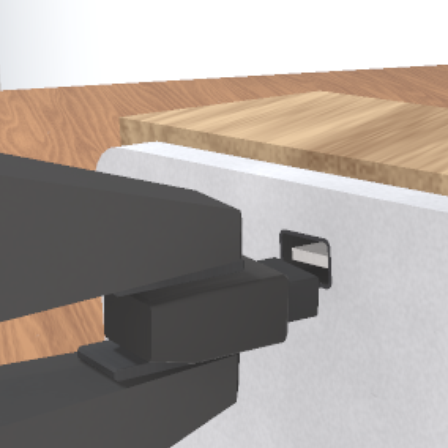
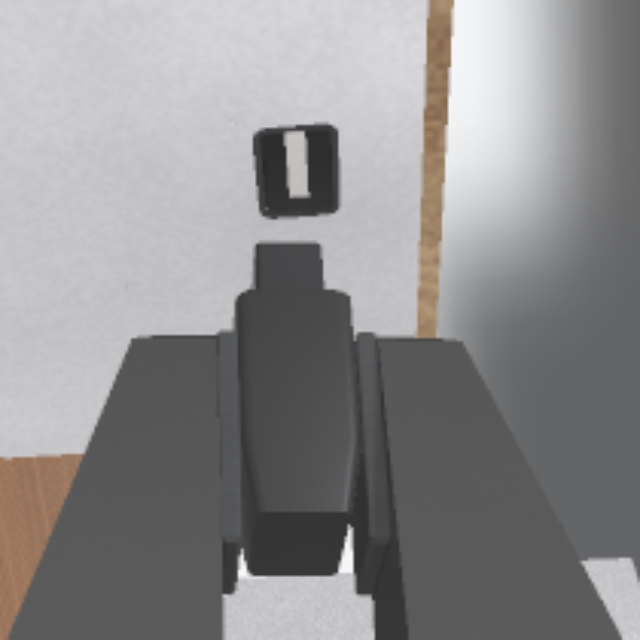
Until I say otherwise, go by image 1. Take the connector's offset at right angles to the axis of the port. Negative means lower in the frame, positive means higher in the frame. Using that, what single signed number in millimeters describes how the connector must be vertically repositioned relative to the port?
+3 mm

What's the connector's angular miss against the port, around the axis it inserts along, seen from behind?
7 degrees clockwise

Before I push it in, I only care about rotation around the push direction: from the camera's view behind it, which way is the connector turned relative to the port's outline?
Clockwise

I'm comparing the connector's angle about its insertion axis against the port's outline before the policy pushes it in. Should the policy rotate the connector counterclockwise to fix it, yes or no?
Yes.

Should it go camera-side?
No.

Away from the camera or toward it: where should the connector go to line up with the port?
Away from it

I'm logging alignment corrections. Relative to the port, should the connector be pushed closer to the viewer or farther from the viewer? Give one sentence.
It should be pushed farther from the viewer.
